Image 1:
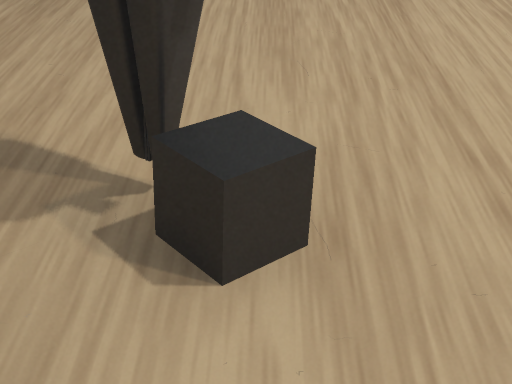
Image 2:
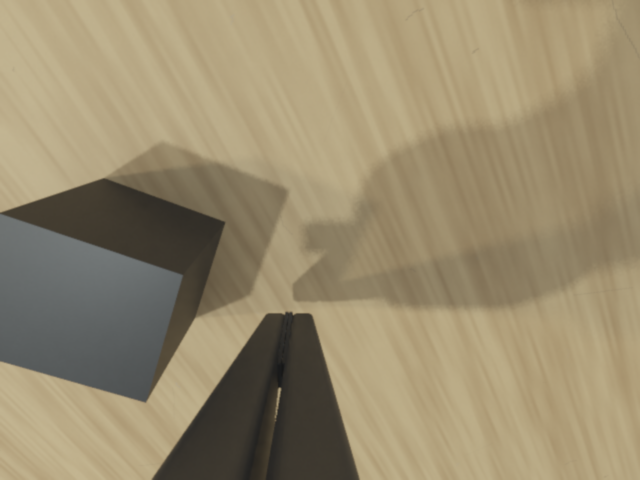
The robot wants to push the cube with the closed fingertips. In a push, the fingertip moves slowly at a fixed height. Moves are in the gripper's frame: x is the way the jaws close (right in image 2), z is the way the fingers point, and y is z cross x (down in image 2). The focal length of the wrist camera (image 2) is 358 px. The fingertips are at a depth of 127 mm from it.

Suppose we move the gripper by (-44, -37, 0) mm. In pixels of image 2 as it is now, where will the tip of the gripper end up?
(147, 221)

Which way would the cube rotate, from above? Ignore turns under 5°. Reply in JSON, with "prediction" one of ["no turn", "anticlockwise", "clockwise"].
{"prediction": "anticlockwise"}
